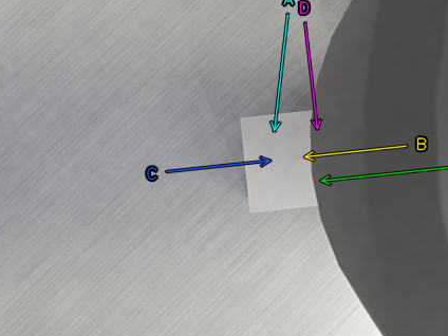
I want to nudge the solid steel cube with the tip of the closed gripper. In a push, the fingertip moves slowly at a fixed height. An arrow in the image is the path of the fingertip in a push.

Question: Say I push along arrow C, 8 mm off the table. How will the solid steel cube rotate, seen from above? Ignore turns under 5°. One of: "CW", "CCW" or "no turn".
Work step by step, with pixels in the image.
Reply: The push goes from [166, 171] to [269, 160].
In the image, it goes mostly right.
The center of mass is at [289, 159].
The push's line passes through the center of mass.
Pushing right, through the center of mass, slides it with almost no turn.
Answer: no turn
